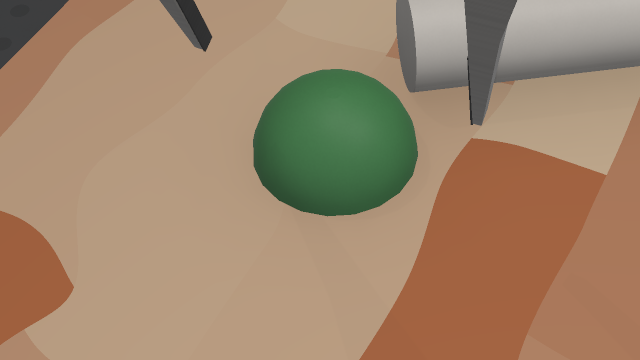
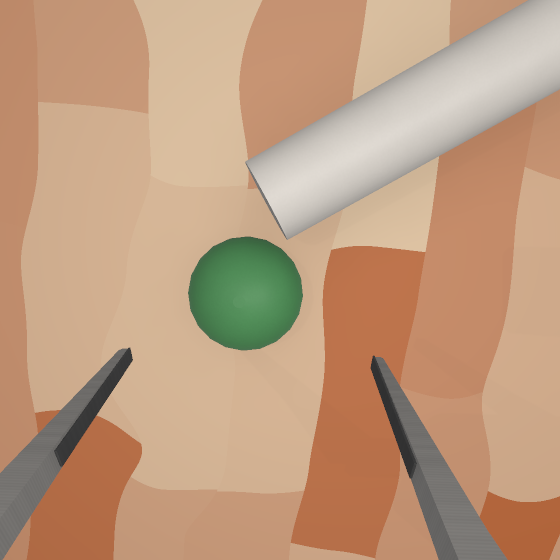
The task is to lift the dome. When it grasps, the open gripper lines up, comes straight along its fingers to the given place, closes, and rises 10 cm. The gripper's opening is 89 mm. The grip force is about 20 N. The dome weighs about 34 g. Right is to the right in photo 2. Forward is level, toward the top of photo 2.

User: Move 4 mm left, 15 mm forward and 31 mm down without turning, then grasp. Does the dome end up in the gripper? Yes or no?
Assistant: No

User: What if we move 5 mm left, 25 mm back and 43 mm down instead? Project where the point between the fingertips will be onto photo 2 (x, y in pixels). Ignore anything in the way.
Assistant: (250, 377)

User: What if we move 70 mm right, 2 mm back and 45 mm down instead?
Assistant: (398, 332)
